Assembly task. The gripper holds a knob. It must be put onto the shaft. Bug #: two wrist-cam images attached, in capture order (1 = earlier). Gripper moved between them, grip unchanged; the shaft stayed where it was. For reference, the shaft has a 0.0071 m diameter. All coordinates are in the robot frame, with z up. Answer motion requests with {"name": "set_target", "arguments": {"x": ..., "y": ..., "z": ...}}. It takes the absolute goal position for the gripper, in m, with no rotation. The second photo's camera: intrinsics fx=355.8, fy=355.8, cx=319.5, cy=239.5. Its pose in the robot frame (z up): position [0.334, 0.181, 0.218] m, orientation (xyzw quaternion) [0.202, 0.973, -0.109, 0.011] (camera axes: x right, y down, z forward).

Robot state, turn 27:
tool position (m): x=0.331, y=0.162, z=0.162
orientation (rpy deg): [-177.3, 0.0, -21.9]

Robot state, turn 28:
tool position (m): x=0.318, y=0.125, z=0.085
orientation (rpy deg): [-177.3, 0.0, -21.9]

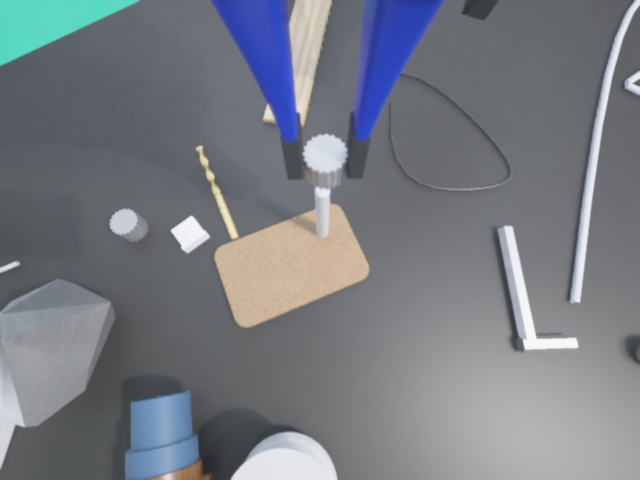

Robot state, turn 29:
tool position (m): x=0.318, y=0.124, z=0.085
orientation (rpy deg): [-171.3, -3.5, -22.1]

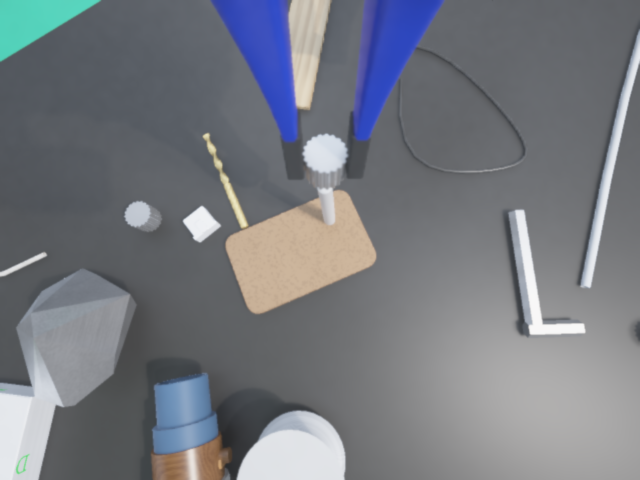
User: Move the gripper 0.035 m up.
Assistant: {"name": "set_target", "arguments": {"x": 0.318, "y": 0.124, "z": 0.120}}

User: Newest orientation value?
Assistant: [-171.3, -3.5, -22.1]

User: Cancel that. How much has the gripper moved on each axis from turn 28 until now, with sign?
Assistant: x=0.000, y=-0.001, z=0.000

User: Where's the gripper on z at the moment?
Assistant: 0.085 m
